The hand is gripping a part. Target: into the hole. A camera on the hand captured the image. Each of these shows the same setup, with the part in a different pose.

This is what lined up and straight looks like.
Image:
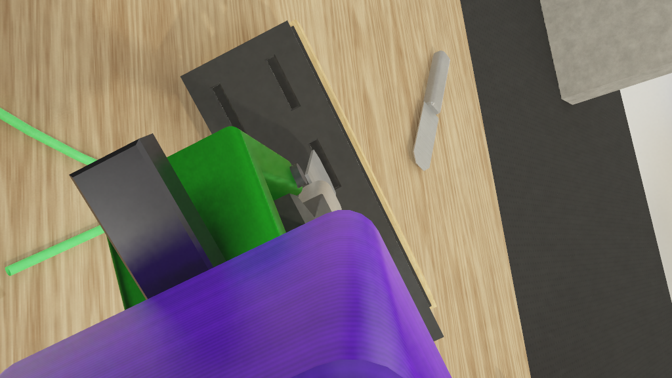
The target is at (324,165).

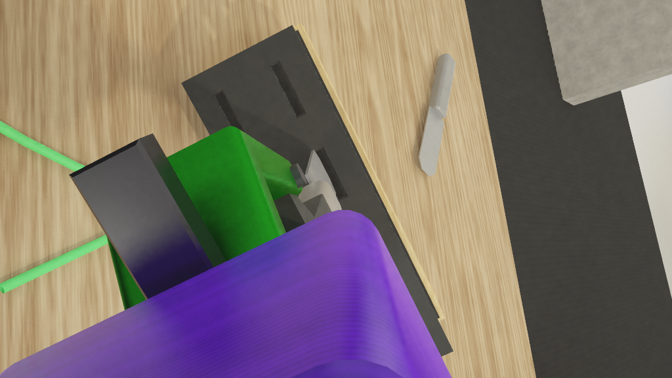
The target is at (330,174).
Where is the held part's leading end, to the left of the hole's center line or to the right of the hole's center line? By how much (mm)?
3.3 mm left
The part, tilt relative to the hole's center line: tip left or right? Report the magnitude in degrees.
0 degrees
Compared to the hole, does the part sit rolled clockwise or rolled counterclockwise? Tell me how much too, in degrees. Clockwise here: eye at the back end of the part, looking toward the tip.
0 degrees
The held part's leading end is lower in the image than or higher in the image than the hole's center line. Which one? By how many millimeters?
2.9 mm higher
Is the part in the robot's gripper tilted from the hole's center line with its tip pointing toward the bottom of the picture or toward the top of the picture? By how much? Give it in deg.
0 degrees
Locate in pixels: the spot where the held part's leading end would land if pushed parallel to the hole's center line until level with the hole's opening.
(324,168)
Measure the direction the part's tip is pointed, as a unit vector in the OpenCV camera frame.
[0.00, -0.23, 0.97]

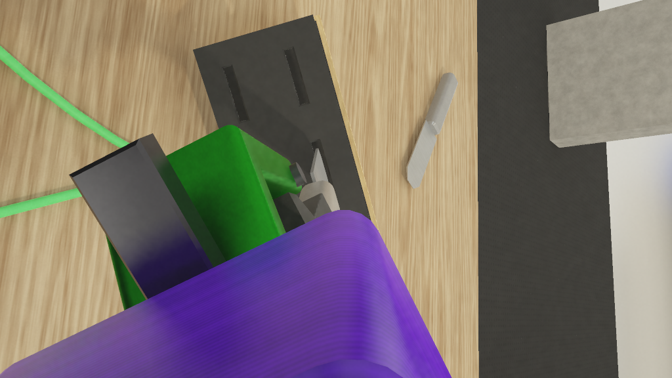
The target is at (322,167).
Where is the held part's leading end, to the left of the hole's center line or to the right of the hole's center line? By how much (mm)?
1.0 mm right
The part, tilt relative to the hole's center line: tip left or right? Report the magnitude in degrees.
0 degrees
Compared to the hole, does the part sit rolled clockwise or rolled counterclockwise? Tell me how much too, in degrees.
0 degrees
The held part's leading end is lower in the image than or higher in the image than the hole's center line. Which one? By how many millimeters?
0.1 mm lower
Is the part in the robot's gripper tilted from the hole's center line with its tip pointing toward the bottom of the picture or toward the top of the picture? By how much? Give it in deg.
0 degrees
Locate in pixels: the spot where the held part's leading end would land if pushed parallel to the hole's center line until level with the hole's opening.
(324,167)
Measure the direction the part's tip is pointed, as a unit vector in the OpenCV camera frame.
[0.00, -0.23, 0.97]

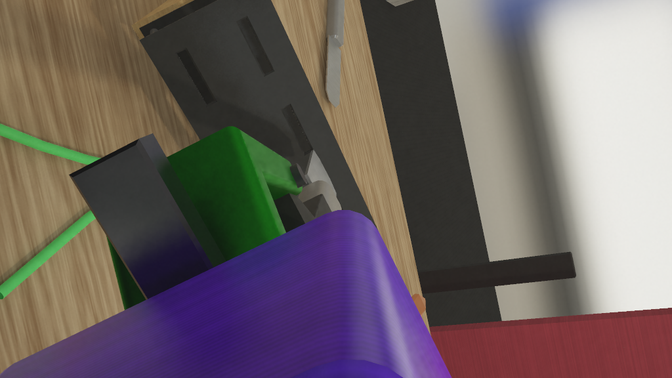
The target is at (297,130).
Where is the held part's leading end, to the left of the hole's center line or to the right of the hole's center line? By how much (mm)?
9.1 mm right
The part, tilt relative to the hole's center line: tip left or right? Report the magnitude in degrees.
18 degrees right
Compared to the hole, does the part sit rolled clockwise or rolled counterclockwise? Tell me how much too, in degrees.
1 degree counterclockwise
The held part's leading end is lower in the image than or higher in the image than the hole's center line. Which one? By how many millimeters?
16.5 mm lower
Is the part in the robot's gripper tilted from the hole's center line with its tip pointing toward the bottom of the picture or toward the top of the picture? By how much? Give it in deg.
11 degrees down
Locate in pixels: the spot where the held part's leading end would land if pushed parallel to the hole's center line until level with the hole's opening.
(314,157)
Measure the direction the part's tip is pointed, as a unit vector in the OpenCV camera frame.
[0.00, -0.23, 0.97]

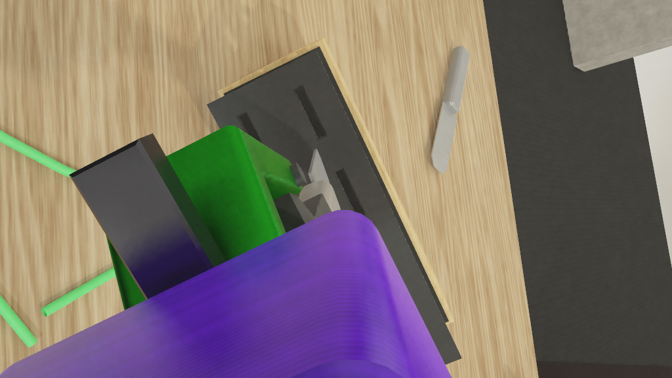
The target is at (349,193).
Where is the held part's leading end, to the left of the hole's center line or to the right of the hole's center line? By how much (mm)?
13.9 mm left
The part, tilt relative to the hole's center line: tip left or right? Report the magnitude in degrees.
1 degree left
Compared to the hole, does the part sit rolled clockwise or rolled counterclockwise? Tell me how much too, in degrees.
6 degrees clockwise
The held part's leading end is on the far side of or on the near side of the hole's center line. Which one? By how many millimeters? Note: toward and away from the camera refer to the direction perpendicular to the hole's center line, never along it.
15.2 mm to the near side
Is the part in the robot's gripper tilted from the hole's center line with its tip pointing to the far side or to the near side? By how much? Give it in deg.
4 degrees to the far side
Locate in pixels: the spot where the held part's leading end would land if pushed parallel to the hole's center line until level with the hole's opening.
(324,165)
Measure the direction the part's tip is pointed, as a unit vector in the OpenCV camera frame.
[0.00, -0.23, 0.97]
